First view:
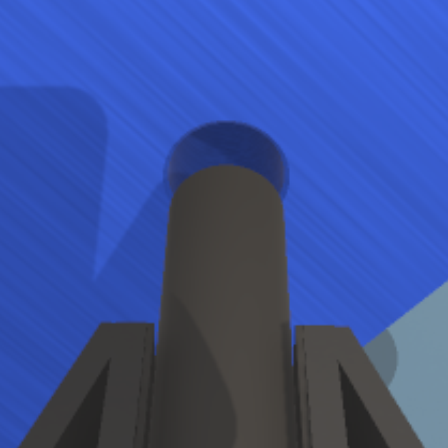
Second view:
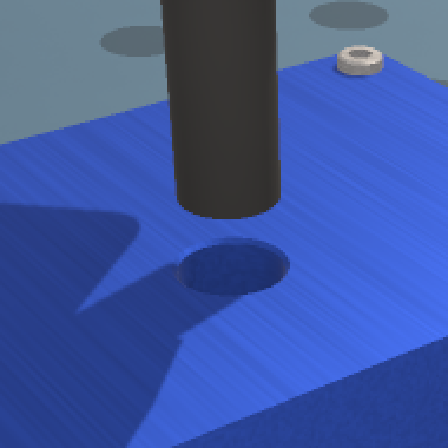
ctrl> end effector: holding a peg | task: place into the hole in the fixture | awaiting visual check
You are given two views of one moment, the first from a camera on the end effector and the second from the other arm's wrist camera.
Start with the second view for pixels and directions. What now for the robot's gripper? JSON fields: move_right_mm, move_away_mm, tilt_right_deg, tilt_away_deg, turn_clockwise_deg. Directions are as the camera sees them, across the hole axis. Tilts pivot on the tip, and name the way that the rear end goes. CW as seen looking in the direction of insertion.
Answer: {"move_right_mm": -0.2, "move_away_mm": -0.3, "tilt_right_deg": 0, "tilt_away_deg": 0, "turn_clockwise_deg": 0}
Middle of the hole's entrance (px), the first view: (226, 177)
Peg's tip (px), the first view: (226, 215)
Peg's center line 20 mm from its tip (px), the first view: (224, 342)
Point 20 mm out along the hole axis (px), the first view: (224, 289)
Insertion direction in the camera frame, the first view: [0.01, -0.41, 0.91]
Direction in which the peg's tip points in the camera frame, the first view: [0.01, -0.41, 0.91]
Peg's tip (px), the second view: (228, 194)
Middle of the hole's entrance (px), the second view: (231, 265)
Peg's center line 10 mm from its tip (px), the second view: (223, 102)
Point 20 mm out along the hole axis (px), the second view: (221, 85)
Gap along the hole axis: 8.1 mm
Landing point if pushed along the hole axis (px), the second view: (232, 263)
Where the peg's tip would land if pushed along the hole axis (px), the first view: (226, 174)
